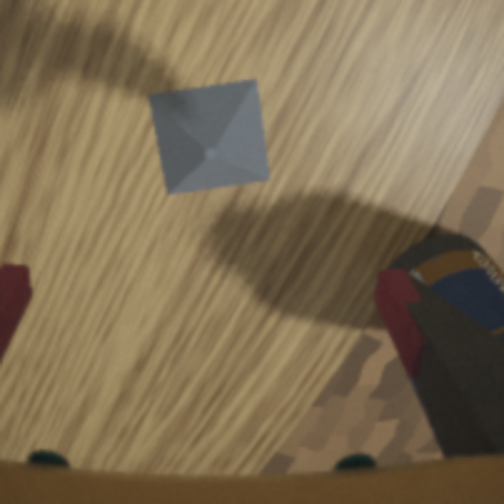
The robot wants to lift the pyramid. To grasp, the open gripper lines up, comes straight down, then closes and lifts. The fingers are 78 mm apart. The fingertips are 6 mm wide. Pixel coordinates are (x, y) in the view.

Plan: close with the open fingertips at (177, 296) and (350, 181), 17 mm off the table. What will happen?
The fingers miss it, and close on air.
